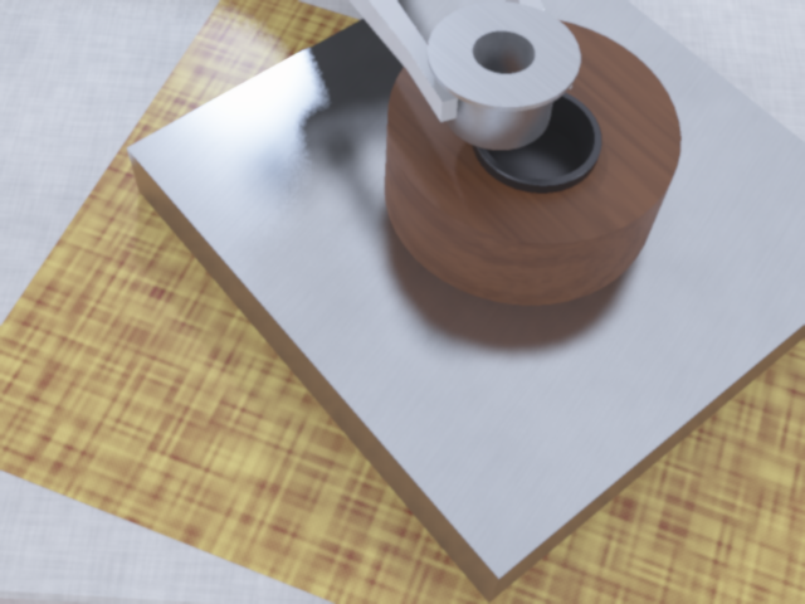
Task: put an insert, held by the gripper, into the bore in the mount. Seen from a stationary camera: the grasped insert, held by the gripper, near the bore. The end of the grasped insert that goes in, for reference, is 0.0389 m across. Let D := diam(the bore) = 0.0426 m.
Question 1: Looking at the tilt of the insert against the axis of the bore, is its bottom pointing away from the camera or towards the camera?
Towards

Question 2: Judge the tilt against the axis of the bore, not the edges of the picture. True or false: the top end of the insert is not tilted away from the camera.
False

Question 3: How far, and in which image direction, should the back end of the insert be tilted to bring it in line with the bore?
2° to the right

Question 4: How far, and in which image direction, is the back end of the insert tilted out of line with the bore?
2° to the left
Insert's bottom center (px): (496, 110)
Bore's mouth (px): (537, 132)
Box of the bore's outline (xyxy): [480, 89, 594, 178]
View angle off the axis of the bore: 41°
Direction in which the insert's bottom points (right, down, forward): [-0.02, 0.57, 0.82]
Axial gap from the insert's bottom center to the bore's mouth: 8.0 mm
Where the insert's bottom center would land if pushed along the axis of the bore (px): (493, 124)
